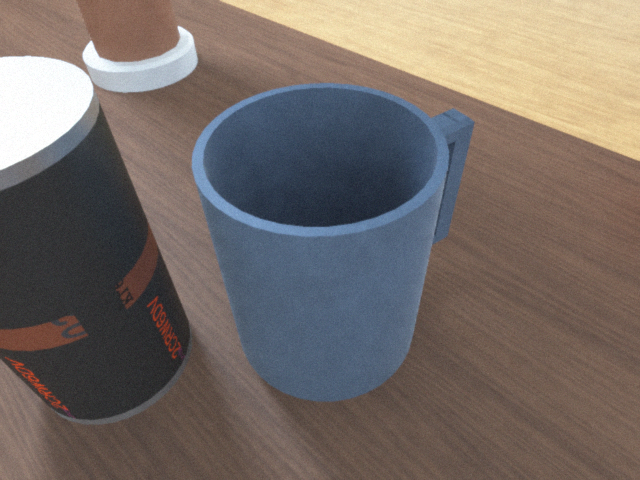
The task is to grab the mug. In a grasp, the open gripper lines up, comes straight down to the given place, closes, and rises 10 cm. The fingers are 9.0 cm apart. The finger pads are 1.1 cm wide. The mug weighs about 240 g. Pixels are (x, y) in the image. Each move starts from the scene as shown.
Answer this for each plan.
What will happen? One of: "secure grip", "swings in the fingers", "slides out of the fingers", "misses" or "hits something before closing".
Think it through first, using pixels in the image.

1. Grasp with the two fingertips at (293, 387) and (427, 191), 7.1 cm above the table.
Way in: a finger hits the mug at (425, 124).
Answer: hits something before closing

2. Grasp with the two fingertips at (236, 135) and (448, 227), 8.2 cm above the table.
Way in: clear.
The fingers overlap it by 1.6 cm from their tips.
Width at the pads: 7.9 cm
Once gripped, the pads press on it head-on.
Weight: about 240 g
Center of mass: (335, 253), 0.5 cm horizontally from the middle of where it's gripped
The pads can hold that.
Answer: secure grip

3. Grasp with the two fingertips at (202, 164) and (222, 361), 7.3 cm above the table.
Way in: clear.
The fingers overlap it by 2.5 cm from their tips.
They meet a corner or a slope.
That's too steep for friction to hold.
Answer: slides out of the fingers

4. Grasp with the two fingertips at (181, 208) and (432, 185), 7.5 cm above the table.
Way in: a finger hits the can at (89, 102).
Answer: hits something before closing

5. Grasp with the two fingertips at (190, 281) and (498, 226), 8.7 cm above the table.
Way in: clear.
The fingers overlap it by 1.1 cm from their tips.
They meet a corner or a slope.
That's too steep for friction to hold.
Answer: slides out of the fingers

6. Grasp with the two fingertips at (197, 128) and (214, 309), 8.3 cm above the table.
Way in: clear.
The fingers overlap it by 1.5 cm from their tips.
They meet a corner or a slope.
That's too steep for friction to hold.
Answer: slides out of the fingers

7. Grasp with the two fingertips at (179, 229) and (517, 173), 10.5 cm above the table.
Way in: clear.
Between the pads: nothing. They close 0.7 cm short of it.
Answer: misses

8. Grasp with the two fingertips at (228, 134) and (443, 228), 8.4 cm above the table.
Way in: clear.
The fingers overlap it by 1.3 cm from their tips.
Width at the pads: 7.9 cm
Once gripped, the pads press on it head-on.
Weight: about 240 g
Center of mass: (335, 253), 0.4 cm horizontally from the middle of where it's gripped
The pads can hold that.
Answer: secure grip
